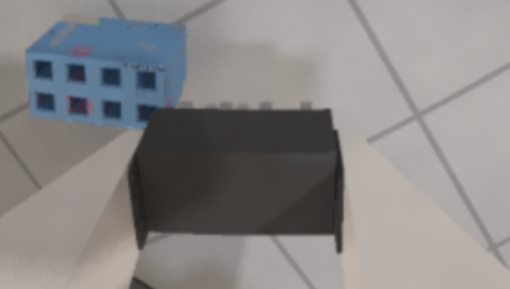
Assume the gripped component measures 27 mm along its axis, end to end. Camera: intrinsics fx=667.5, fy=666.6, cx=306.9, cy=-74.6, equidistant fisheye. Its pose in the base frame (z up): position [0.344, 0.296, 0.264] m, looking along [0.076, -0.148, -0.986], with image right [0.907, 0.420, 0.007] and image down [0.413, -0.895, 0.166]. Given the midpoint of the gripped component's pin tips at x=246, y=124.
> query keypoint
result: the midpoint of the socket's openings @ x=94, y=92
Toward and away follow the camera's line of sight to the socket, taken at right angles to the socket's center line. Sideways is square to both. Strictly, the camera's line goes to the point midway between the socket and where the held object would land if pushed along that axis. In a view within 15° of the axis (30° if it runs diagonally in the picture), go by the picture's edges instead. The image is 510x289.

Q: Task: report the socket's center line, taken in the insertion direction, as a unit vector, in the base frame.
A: [0.00, 0.00, -1.00]
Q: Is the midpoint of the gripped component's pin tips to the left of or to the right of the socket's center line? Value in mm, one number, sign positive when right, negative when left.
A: 32.3
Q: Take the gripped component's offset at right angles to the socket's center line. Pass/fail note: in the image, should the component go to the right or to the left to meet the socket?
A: To the left
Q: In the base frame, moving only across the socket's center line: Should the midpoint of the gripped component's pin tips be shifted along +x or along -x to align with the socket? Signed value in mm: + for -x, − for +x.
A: 32.4
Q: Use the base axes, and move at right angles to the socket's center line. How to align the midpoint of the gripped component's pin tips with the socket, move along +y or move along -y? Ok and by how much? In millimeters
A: 12.0 mm -y
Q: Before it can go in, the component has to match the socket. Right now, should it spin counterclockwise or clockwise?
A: clockwise
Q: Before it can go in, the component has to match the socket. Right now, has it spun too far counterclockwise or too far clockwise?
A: counterclockwise
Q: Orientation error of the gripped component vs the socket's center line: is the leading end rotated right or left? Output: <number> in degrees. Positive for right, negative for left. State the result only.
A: -1
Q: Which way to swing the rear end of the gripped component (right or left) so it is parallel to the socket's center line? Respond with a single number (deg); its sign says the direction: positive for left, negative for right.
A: 1
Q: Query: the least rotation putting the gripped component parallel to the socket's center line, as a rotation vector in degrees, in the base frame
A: [0, -1, 0]
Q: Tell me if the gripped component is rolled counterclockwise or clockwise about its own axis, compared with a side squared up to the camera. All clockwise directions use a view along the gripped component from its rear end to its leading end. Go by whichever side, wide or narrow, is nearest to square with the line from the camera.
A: counterclockwise
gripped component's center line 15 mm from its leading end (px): x=241, y=160
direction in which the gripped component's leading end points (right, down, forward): [-0.02, -0.17, 0.99]
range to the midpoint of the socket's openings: 15.1 cm
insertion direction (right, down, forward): [-0.01, -0.17, 0.99]
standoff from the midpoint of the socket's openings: 7.7 mm
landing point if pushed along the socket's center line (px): x=249, y=108
